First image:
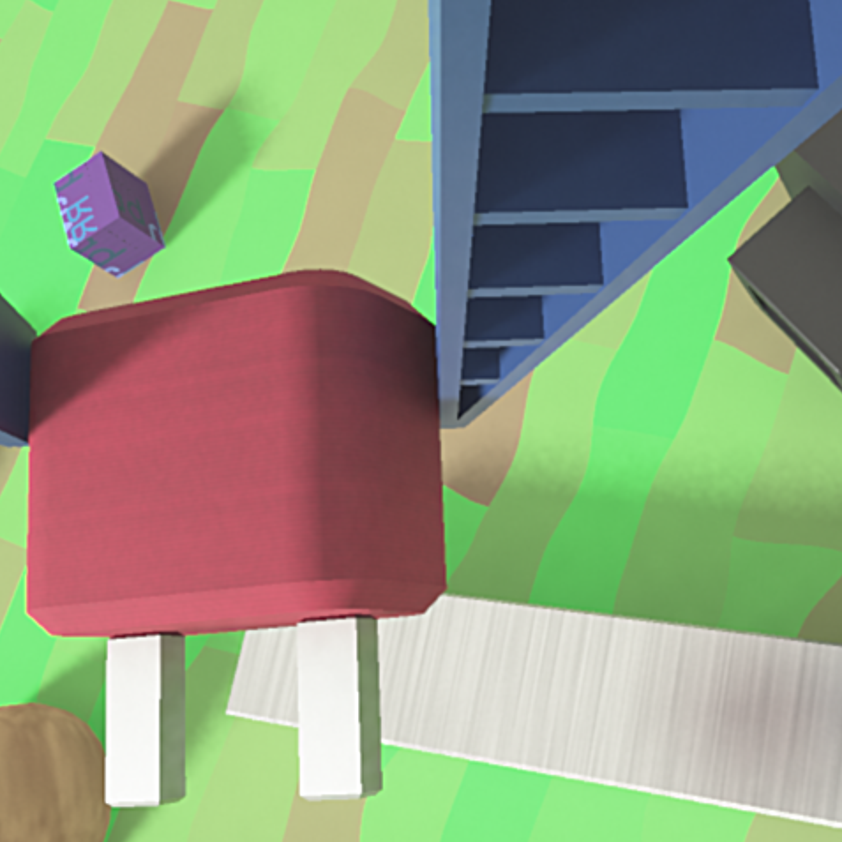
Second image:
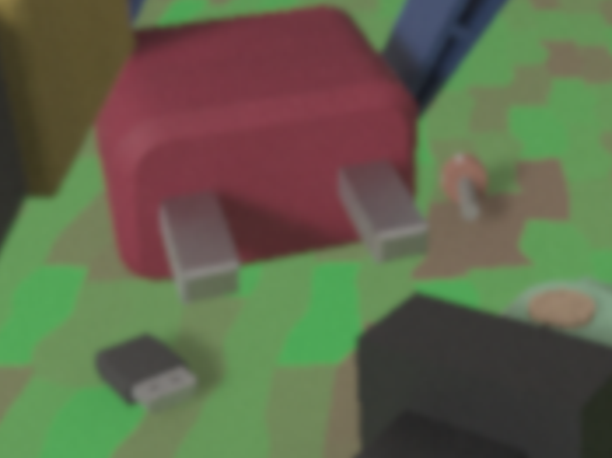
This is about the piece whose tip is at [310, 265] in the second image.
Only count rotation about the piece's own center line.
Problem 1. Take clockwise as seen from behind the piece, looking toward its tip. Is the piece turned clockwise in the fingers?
yes
